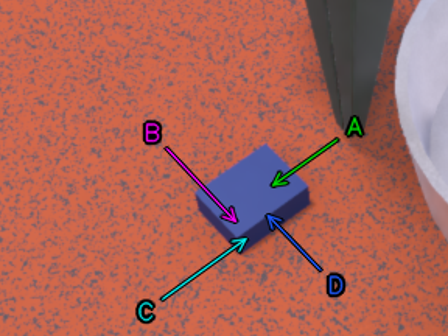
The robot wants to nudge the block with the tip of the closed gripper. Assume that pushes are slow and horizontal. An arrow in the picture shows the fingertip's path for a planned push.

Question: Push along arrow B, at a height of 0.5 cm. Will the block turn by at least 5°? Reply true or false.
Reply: true
